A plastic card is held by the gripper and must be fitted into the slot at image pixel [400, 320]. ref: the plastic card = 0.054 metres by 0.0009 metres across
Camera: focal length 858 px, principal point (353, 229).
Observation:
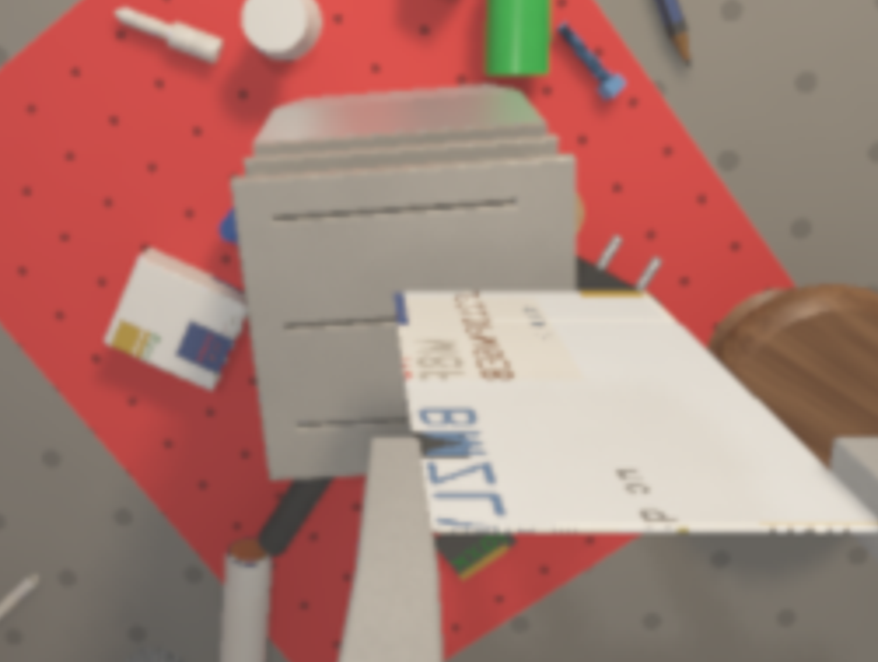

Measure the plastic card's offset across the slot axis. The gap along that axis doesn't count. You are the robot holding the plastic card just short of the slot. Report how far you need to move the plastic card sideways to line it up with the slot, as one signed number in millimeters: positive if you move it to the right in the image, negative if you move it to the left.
-27.1 mm

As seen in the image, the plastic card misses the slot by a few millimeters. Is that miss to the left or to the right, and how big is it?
To the right, 27.1 mm
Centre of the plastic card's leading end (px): (519, 293)

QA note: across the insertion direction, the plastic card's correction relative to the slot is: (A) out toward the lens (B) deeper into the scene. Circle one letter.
B

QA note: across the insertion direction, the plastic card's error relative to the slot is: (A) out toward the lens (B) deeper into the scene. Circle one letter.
A
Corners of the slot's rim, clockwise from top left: (289, 324), (512, 311), (512, 316), (290, 329)
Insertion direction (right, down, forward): [0.03, -0.32, 0.95]
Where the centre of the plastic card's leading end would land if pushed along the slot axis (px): (511, 271)
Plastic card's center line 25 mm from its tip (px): (544, 337)
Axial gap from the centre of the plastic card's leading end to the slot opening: 12.5 mm

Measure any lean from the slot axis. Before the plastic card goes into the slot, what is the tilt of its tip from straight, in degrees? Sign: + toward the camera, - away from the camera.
-4°
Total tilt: 5 degrees
